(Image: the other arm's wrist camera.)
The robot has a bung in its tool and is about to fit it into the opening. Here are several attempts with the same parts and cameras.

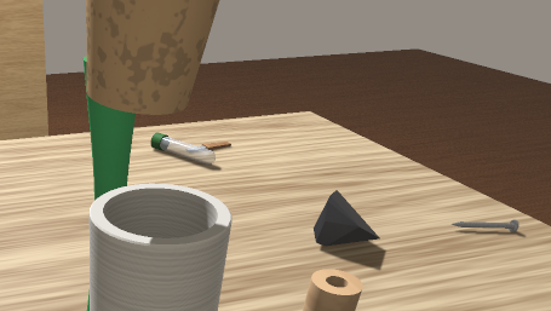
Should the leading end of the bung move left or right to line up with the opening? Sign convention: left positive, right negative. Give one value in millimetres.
-7.2
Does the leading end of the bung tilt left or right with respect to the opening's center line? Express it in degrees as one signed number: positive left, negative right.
6

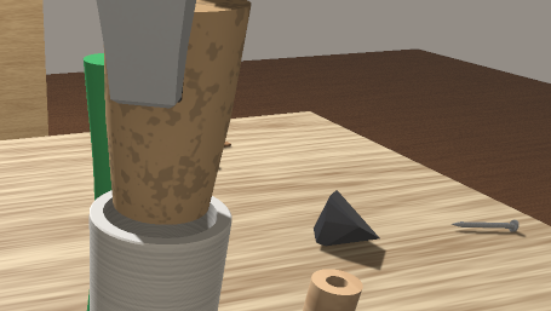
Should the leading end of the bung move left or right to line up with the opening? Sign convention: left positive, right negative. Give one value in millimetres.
0.0
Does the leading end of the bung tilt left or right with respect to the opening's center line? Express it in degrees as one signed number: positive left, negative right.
0

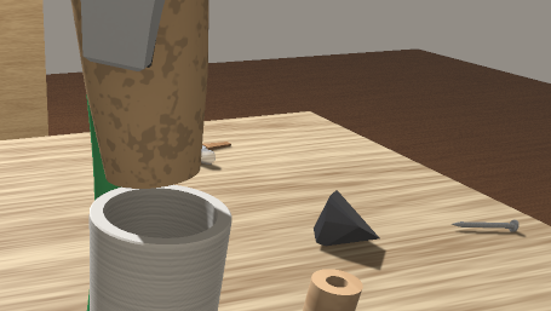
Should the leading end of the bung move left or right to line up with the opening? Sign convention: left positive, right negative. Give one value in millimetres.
-2.6
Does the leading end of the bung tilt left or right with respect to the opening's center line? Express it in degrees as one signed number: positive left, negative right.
-8

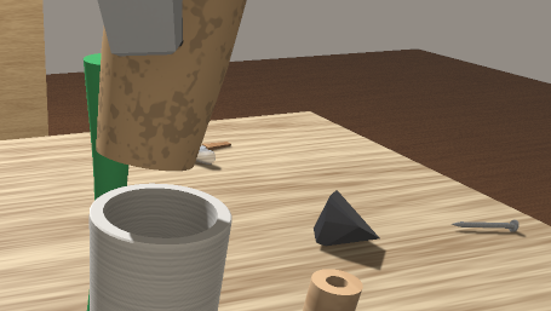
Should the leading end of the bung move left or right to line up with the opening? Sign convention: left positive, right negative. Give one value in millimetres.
-4.6
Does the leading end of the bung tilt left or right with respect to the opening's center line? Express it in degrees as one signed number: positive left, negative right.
8

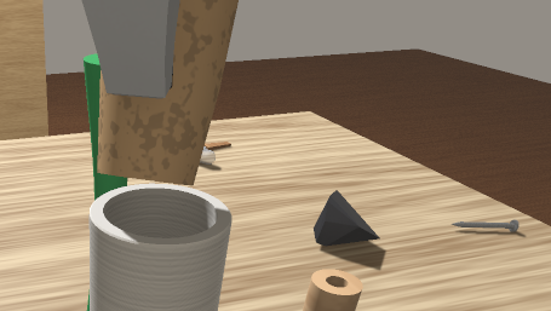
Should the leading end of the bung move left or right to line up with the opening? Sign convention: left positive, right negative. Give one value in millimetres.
-4.2
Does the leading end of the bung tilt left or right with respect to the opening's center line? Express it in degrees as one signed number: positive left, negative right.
5

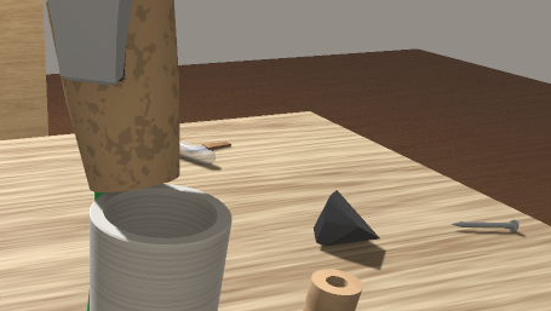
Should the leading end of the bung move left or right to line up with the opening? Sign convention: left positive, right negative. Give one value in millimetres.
-7.1
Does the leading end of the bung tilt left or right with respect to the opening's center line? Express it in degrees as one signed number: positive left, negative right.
-11

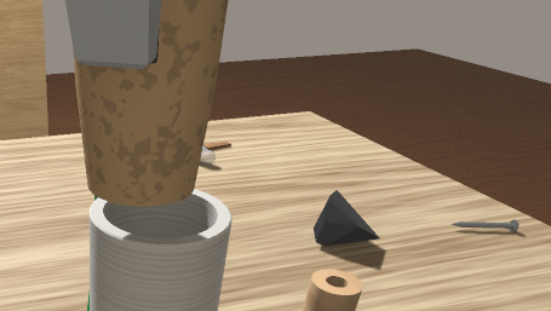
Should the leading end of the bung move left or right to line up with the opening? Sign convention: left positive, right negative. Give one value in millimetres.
-5.0
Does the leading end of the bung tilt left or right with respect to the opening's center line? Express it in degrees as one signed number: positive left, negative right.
-1

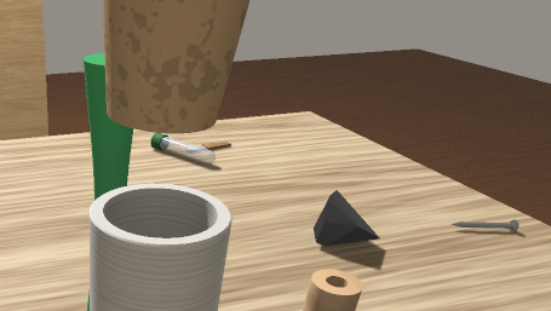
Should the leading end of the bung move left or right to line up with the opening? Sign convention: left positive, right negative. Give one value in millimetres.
-1.4
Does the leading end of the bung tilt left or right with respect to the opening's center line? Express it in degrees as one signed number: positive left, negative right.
3
